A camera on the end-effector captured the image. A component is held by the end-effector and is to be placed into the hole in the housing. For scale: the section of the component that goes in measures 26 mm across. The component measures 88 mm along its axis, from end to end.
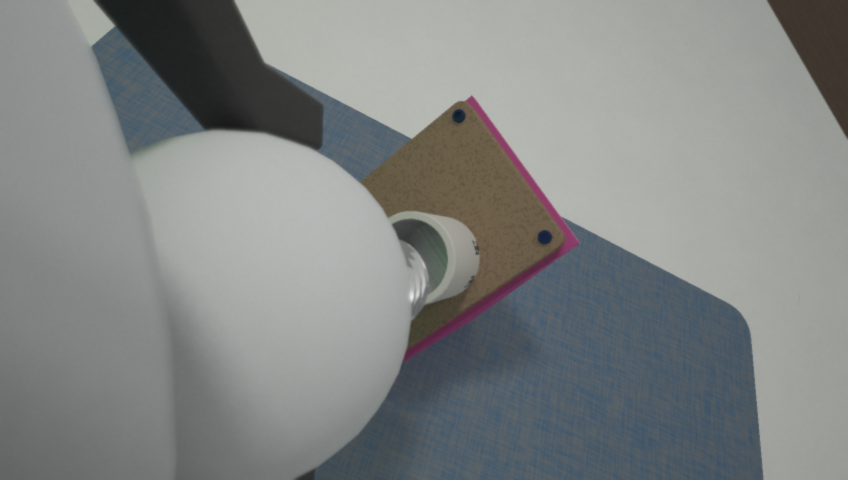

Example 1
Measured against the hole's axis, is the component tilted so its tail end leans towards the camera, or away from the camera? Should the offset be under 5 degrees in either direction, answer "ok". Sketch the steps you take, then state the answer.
Leading end at (388, 282)
50 mm back along its center line: (276, 299)
If it were straight, that would be at (272, 300)
The difference has a component of 3.6 px towards the camera
At about 4.42 px/mm, that's 3.6 / 4.42 = 0.8 mm
Its tail end leans asin(0.8 / 50) = 1° that way, so its leading end points away from the camera
=> ok
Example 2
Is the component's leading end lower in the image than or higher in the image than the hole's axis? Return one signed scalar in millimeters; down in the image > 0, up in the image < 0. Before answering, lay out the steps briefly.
Leading end at (388, 282), hole at (409, 259)
Gap along the axis ≈ 23.8 mm
Pushed straight in, it lands at (419, 277)
Its miss has a component of 19.2 px down in the image
Scale that way ≈ 3.06 px/mm
Offset = 19.2 / 3.06 = 6.3 mm
=> 6.3
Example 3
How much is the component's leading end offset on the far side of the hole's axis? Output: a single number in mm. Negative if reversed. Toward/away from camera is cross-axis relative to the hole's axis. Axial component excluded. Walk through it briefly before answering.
Leading end at (388, 282), hole at (409, 259)
Gap along the axis ≈ 23.8 mm
Pushed straight in, it lands at (419, 277)
Its miss has a component of 8.3 px towards the camera
Scale that way ≈ 2.82 px/mm
Offset = 8.3 / 2.82 = 2.9 mm
=> -2.9
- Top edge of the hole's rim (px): (405, 219)
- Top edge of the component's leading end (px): (384, 240)
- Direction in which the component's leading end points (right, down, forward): [0.35, 0.02, 0.94]
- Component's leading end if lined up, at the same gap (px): (376, 260)
